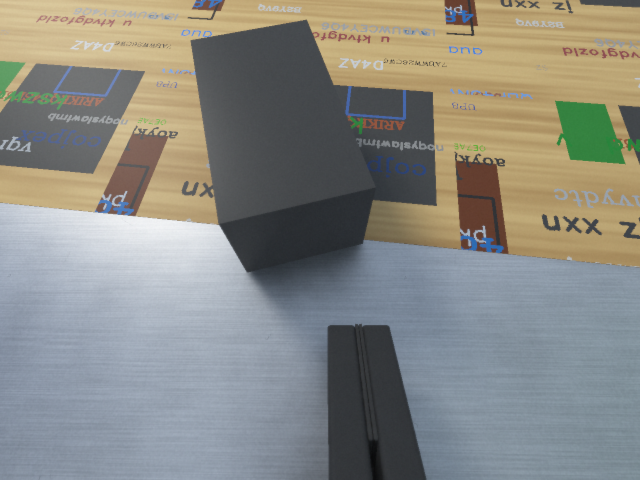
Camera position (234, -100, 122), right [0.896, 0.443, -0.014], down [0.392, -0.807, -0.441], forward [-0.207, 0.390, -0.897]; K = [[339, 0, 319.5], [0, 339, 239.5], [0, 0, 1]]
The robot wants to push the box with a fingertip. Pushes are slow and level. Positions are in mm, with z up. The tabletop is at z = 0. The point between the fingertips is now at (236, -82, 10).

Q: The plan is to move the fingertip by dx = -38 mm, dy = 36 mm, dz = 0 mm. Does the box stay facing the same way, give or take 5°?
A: Yes

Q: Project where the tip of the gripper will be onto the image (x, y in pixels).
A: (303, 218)
